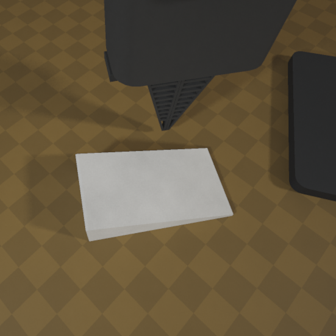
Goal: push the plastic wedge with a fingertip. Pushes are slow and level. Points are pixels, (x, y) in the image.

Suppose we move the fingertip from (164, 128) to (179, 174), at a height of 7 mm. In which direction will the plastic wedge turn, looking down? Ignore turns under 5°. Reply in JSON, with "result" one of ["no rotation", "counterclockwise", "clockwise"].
{"result": "clockwise"}
